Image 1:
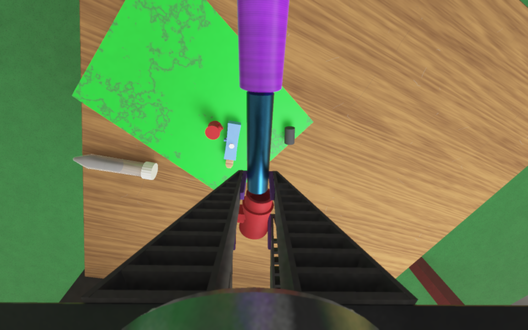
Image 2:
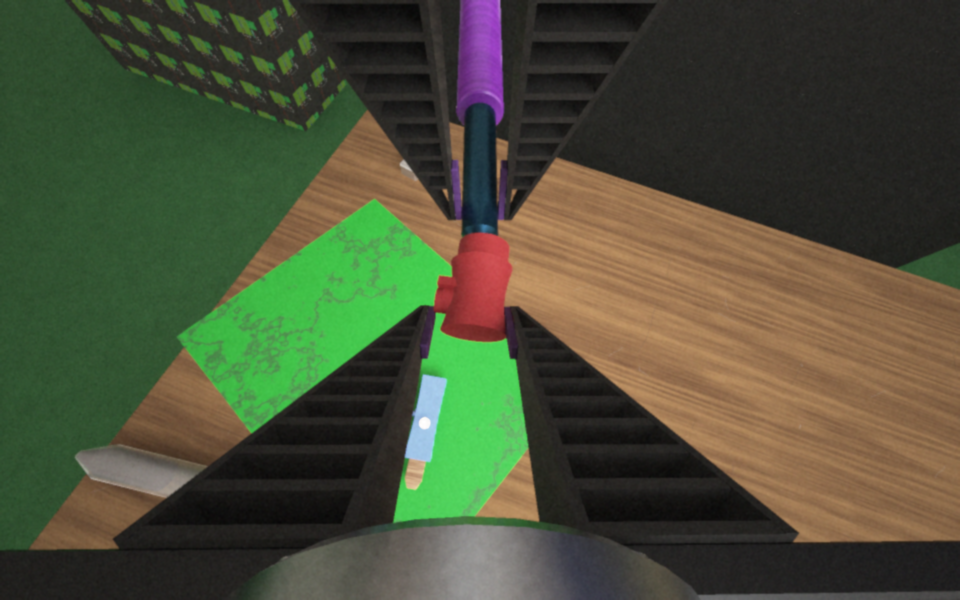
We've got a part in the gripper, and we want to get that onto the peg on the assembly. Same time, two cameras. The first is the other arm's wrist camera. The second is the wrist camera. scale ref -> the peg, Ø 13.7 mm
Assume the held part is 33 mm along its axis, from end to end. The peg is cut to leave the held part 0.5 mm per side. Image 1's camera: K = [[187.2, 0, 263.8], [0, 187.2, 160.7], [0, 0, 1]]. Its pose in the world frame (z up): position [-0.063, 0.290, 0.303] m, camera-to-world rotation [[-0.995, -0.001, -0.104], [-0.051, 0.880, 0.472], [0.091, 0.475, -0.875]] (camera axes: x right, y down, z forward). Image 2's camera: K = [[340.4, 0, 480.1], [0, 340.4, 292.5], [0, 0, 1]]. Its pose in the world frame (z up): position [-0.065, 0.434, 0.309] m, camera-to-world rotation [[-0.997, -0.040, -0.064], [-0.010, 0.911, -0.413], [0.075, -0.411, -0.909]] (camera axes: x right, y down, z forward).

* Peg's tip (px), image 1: [257, 189]
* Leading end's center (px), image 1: [259, 193]
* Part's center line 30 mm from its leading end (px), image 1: [254, 224]
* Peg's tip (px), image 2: [479, 239]
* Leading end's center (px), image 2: [484, 245]
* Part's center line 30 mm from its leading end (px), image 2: [474, 325]
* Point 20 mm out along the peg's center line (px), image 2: [479, 290]
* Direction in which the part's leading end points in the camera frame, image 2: [0.12, -0.92, 0.36]
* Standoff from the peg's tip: 3.0 mm
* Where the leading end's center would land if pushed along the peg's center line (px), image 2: [484, 238]
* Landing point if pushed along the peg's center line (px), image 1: [260, 190]

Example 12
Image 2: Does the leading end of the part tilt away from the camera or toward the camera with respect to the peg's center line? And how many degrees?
0°

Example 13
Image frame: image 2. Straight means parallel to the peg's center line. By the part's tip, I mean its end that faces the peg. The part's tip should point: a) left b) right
a

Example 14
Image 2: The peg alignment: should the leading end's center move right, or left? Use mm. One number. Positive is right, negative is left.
-1.7

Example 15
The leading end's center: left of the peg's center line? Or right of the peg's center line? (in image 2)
Right

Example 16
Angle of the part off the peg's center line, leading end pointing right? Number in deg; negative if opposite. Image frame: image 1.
7

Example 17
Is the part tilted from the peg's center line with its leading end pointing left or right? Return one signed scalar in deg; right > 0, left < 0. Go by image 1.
7
